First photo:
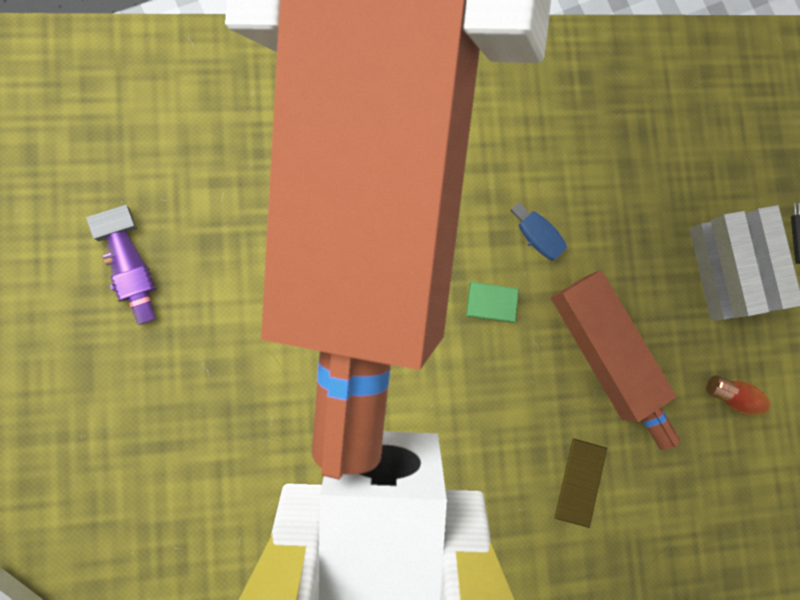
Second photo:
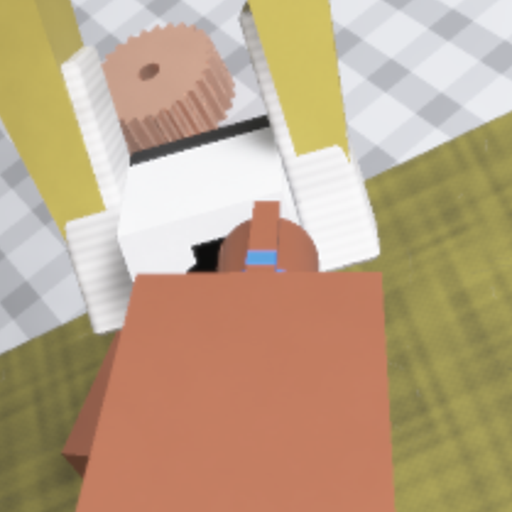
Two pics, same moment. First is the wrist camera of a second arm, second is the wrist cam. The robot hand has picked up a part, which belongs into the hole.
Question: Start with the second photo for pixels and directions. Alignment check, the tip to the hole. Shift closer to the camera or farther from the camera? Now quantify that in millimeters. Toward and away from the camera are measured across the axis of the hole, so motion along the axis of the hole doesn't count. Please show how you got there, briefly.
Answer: The second photo: tip at (269, 259), hole at (229, 302)
The first photo: tip at (346, 457), hole at (384, 461)
Let g be the gap along the axis, d the offset away from the second photo's camera, and s the offset to the right in the second photo
s ≈ 4.5 mm
In the second photo it looks -4.7 mm out along the axis: 0.45 g + 0.89 d - 0.02 s = -4.7
In the first photo it looks 0.3 mm out along the axis: 0.88 g + 0.45 d + 0.13 s = 0.3
Solving: g = 3.1 mm, d = -6.8 mm
Answer: farther, 6.8 mm
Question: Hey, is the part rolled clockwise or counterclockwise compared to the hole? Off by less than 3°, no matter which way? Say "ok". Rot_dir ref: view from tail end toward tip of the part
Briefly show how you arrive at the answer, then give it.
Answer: Across its tip, its midline runs from (222, 259) to (316, 259)
Matched to the hole, that would run from (224, 270) to (314, 248)
So it's rolled about 15° clockwise
Answer: clockwise
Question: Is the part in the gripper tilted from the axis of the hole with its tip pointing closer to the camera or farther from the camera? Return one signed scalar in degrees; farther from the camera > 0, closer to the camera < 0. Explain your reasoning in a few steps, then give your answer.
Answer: Tip at (269, 259)
30 mm back along its center line: (256, 401)
If it were straight, that would be at (275, 396)
The difference has a component of 5.1 px farther from the camera
At about 9.5 px/mm, that's 5.1 / 9.5 = 0.5 mm
Its tail end leans asin(0.5 / 30) = 1° that way, so its tip points closer to the camera
Answer: -1
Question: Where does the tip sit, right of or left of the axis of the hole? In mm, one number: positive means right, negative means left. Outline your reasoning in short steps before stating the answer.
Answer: Tip at (269, 259), hole at (229, 302)
Gap along the axis ≈ 3.2 mm
Pushed straight in, it lands at (268, 247)
Its miss has a component of 40.2 px right
Scale that way ≈ 8.85 px/mm
Offset = 40.2 / 8.85 = 4.5 mm
Answer: 4.5
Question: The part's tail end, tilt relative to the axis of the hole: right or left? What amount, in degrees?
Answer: left, 3°
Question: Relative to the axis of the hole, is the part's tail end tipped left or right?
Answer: left
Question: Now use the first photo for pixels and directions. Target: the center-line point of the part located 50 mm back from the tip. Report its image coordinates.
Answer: (375, 138)
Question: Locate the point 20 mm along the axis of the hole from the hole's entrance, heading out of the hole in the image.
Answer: (389, 349)
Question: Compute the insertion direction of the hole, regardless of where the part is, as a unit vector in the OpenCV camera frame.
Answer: [-0.04, 0.97, 0.25]
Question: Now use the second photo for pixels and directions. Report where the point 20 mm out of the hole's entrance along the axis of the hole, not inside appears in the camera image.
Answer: (228, 390)
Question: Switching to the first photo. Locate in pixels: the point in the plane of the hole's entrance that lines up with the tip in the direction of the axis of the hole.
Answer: (345, 475)
